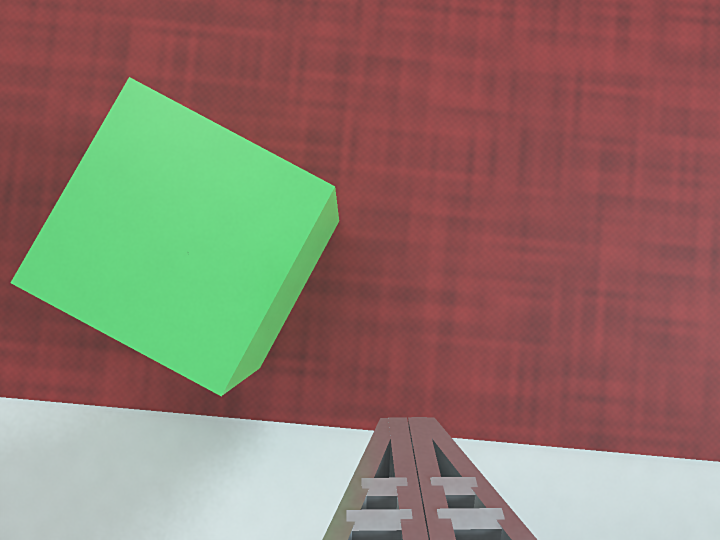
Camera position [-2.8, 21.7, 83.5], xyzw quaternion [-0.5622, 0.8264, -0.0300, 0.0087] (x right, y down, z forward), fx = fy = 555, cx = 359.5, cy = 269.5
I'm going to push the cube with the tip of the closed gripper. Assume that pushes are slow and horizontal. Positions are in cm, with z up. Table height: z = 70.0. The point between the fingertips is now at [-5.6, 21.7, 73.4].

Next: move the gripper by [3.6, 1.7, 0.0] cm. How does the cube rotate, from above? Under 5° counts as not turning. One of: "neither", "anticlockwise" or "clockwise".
neither

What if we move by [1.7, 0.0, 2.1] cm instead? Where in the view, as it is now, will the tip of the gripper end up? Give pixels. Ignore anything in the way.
[375, 372]

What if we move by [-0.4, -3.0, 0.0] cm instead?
[566, 407]

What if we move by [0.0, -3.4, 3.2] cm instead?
[690, 411]
